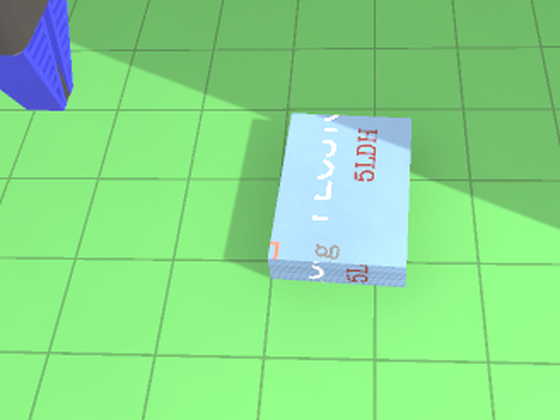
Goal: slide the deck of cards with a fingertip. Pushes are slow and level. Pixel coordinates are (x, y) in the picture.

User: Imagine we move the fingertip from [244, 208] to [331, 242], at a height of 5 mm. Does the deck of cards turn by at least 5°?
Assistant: Yes
